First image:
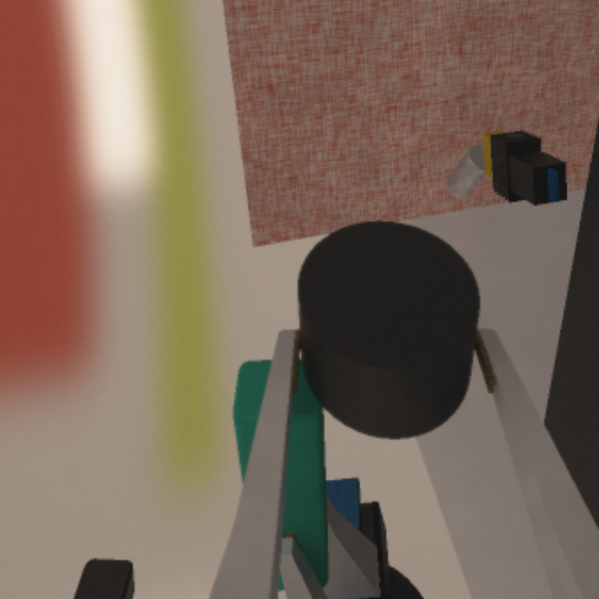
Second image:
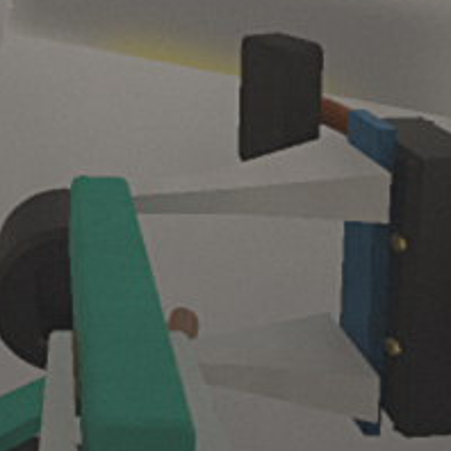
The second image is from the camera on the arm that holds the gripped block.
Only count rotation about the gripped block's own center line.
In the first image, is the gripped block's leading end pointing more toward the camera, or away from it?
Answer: Toward
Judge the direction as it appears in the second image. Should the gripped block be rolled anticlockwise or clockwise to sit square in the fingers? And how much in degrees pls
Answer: Anticlockwise, 2°
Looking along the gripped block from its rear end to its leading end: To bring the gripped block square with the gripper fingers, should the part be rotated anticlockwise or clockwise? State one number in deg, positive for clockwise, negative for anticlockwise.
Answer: -2
